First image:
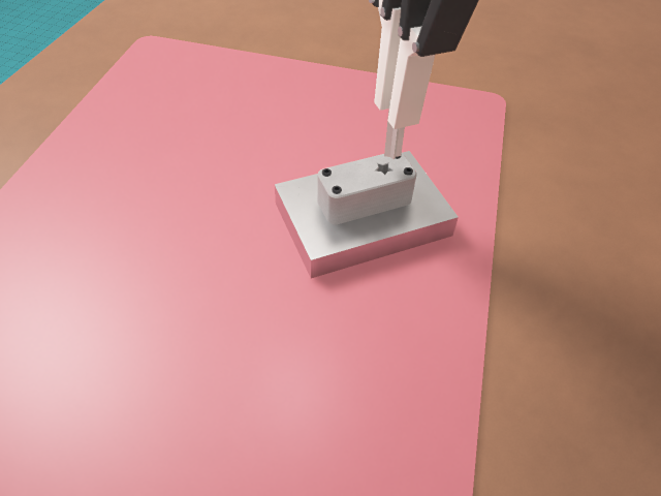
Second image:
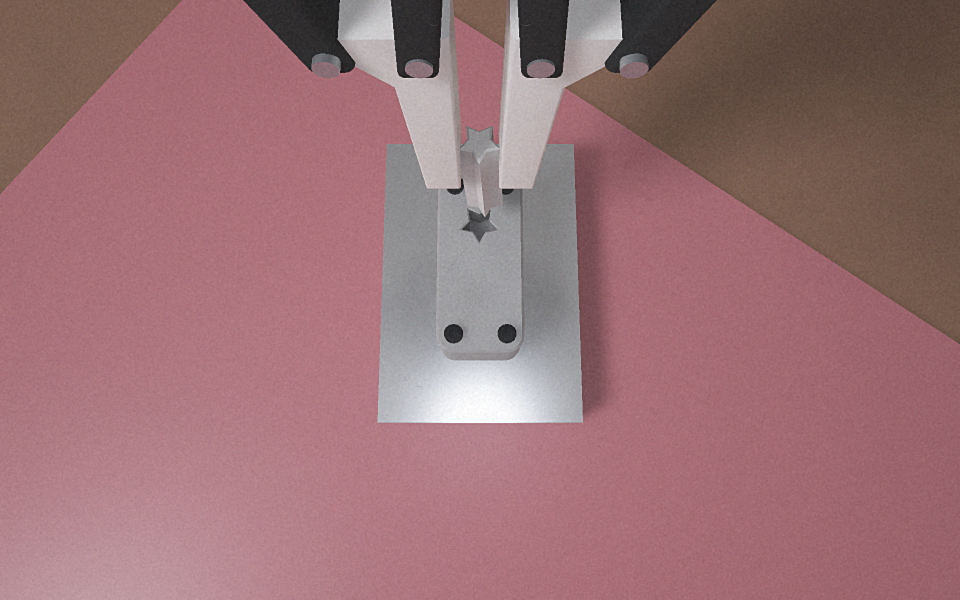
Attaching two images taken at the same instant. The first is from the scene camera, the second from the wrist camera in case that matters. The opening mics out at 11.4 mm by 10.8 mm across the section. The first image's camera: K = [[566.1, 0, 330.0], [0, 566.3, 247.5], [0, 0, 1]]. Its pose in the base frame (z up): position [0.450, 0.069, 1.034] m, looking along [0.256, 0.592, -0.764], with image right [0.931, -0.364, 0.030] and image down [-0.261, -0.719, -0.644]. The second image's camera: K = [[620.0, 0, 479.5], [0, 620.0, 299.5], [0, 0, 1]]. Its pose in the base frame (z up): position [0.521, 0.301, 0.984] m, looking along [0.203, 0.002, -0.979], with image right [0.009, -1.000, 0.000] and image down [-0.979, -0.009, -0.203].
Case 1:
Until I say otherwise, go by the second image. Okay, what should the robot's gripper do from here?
Tilt the grasped insert's rear end 2 degrees to the right, pivoting on its tip. Move the grasped insert 1.7 mm to the left and 3.4 mm toward the viewer. Then guide it straight in.
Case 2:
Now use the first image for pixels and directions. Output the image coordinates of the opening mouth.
[384, 168]
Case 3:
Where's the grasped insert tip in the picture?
[392, 154]
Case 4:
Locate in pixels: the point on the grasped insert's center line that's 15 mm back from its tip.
[394, 134]
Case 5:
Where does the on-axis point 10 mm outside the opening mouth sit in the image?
[385, 156]
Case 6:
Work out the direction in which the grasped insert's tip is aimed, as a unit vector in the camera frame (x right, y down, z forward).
[-0.01, 0.67, 0.74]
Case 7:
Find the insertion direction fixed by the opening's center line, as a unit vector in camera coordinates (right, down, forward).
[-0.03, 0.64, 0.76]
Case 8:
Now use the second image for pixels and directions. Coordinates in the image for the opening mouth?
[479, 223]
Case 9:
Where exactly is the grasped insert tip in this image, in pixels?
[485, 200]
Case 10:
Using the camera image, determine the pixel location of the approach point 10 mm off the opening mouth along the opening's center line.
[479, 212]
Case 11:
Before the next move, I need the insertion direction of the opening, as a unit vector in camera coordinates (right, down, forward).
[0.00, 0.20, 0.98]
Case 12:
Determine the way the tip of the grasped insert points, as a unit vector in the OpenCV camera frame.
[0.04, 0.20, 0.98]
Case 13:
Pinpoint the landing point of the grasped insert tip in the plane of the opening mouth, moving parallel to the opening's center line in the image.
[484, 213]
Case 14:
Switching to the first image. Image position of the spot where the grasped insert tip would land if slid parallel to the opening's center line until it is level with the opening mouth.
[390, 168]
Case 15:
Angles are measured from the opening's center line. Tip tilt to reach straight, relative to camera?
2° away from the camera.
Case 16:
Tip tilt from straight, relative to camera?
2° toward the camera.
